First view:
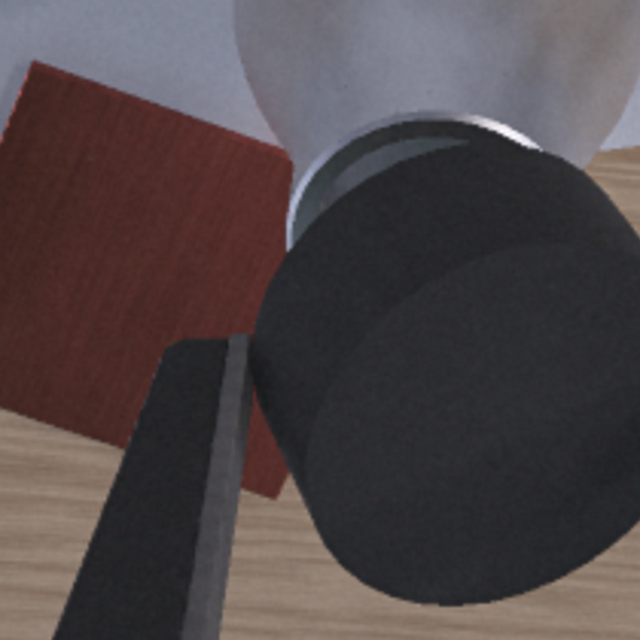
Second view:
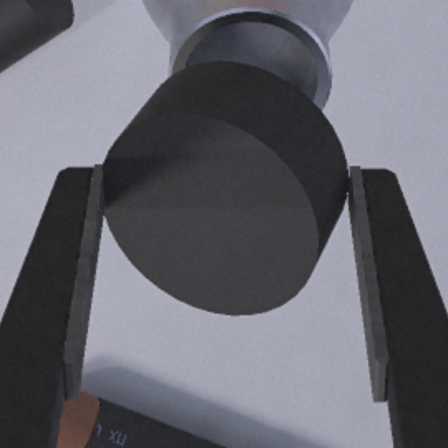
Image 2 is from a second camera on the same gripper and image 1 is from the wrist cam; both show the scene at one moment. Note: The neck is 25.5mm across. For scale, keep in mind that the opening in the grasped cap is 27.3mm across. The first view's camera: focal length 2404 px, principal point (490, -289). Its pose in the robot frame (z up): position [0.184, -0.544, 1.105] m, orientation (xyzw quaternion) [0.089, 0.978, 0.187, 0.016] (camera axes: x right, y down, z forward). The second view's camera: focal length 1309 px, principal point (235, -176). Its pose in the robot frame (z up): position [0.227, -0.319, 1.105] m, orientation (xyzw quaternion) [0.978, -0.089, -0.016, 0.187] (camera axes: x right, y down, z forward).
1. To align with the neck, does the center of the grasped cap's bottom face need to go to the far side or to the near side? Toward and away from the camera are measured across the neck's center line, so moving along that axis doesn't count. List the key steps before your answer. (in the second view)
The second view: leading end at (243, 158), neck at (250, 80)
The first view: leading end at (445, 317), neck at (435, 242)
Let g be the gap along the axis, d the offset away from the second view's camera, and s the offset to the right in the second view
s ≈ -1.2 mm
In the second view it looks 10.9 mm out along the axis: 0.54 g + 0.84 d = 10.9
In the first view it looks 5.7 mm out along the axis: 0.56 g - 0.83 d + 0.05 s = 5.7
Solving: g = 15.1 mm, d = 3.3 mm
=> Near side
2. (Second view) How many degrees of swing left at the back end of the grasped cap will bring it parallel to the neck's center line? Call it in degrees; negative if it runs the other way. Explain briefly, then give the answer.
Leading end at (243, 158)
10 mm back along its center line: (217, 198)
If it were straight, that would be at (243, 202)
The difference has a component of 26.1 px left
At about 7.24 px/mm, that's 26.1 / 7.24 = 3.6 mm
Its back end leans asin(3.6 / 10) = 21° that way, so its leading end points right
=> -21
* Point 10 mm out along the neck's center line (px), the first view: (432, 313)
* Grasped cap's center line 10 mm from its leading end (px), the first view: (491, 393)
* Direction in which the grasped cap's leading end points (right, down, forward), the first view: [-0.36, -0.36, 0.86]
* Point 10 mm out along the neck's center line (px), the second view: (251, 118)
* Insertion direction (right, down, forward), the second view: [0.00, -0.37, 0.93]
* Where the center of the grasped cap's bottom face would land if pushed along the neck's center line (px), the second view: (242, 99)
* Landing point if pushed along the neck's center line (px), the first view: (448, 209)
